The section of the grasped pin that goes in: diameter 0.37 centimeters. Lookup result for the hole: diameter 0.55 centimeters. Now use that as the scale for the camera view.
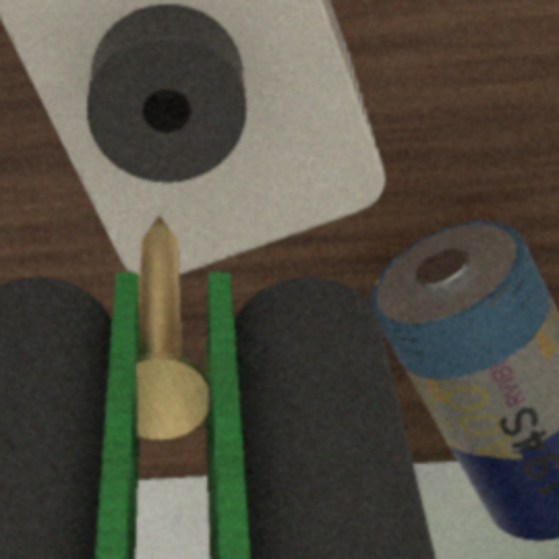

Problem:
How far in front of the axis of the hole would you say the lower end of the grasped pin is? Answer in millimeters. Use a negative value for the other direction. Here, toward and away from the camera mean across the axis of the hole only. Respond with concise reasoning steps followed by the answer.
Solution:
Tip at (159, 218), hole at (166, 112)
Gap along the axis ≈ 24.0 mm
Pushed straight in, it lands at (161, 120)
Its miss has a component of 8.1 px away from the viewer
Scale that way ≈ 7.86 px/mm
Offset = 8.1 / 7.86 = 1.0 mm
Answer: -1.0
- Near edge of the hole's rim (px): (166, 90)
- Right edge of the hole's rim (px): (190, 113)
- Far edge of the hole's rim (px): (166, 134)
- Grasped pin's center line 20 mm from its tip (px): (159, 325)
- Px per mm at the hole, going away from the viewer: 7.9
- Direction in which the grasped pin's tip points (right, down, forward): [0.00, -0.53, 0.85]
